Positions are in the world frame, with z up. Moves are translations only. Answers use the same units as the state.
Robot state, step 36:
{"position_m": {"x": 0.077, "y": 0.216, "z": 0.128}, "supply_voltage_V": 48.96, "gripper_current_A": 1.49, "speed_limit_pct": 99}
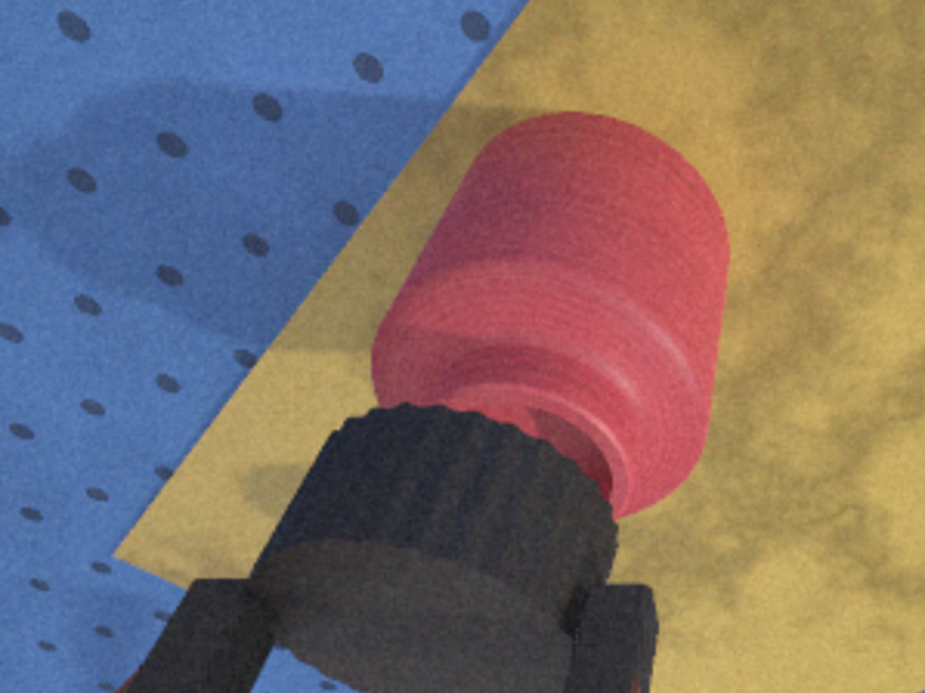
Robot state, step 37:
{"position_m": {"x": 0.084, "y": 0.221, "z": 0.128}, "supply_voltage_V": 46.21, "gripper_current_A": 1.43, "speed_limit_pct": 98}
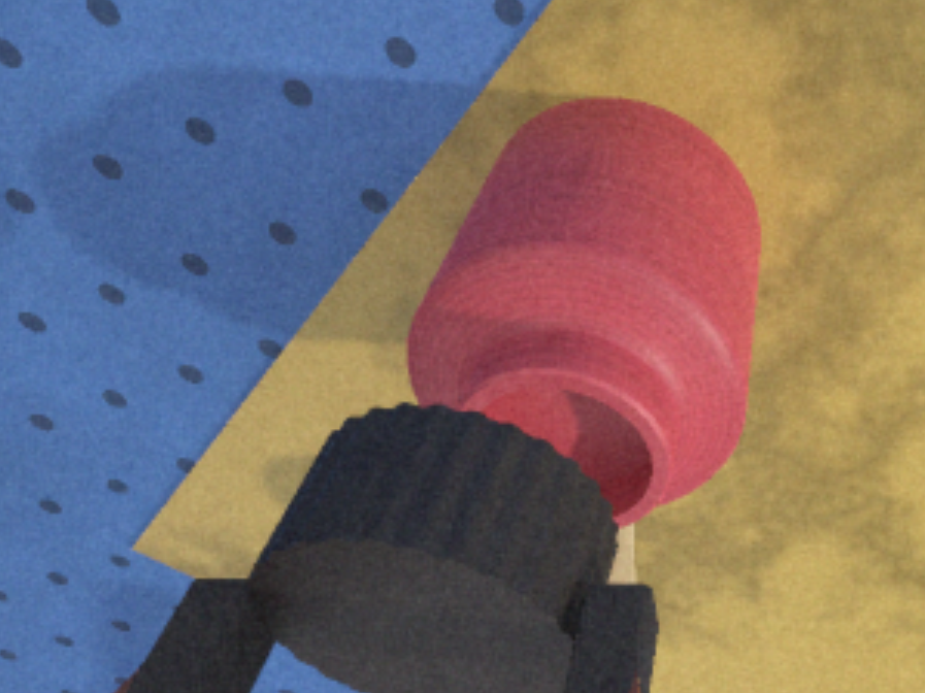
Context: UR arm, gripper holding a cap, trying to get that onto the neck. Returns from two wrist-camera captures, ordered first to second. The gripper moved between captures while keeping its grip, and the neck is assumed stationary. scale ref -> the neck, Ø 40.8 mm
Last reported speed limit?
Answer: 98%

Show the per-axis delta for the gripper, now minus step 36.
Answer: {"x": 0.007, "y": 0.005, "z": 0.000}
